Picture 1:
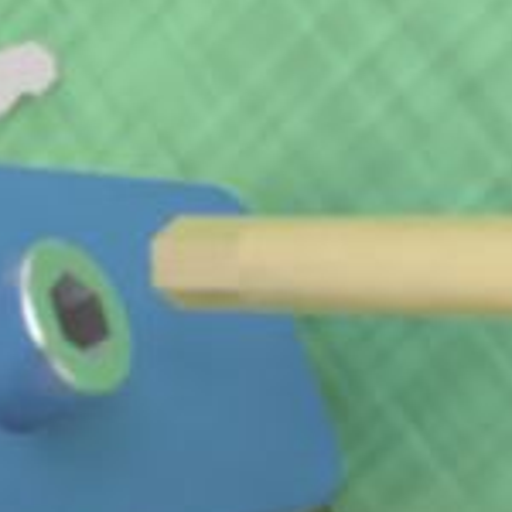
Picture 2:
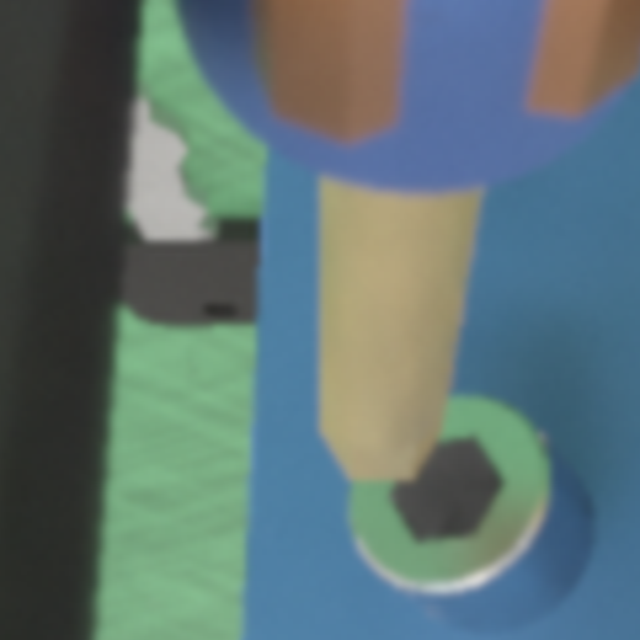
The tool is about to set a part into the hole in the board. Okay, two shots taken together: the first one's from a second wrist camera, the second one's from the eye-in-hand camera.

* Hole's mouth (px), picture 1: [80, 314]
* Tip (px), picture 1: [174, 262]
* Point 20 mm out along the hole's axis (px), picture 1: [255, 224]
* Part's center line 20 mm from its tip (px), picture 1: [363, 265]
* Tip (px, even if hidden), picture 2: [381, 432]
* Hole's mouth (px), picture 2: [446, 489]
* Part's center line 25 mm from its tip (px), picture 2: [390, 318]
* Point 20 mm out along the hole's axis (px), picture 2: [331, 379]
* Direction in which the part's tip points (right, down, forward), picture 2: [-0.02, 0.53, 0.85]
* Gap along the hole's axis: 11.3 mm
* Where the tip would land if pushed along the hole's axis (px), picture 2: [443, 491]
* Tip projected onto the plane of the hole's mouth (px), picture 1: [78, 312]

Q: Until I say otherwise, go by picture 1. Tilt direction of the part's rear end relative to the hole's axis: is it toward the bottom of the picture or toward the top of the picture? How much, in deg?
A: 20° down

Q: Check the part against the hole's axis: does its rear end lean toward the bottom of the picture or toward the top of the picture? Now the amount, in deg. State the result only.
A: 20° down

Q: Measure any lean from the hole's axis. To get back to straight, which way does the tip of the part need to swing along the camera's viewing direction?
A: Toward the camera

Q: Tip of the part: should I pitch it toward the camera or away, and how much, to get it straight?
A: Toward, 14°

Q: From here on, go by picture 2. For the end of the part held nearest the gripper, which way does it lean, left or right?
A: right

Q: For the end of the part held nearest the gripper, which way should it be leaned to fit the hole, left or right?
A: left
